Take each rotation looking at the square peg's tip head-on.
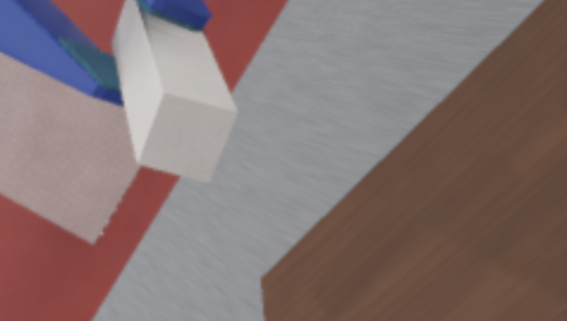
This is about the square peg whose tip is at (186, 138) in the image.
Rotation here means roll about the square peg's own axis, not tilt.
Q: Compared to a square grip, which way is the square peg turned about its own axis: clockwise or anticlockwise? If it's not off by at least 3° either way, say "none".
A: Anticlockwise
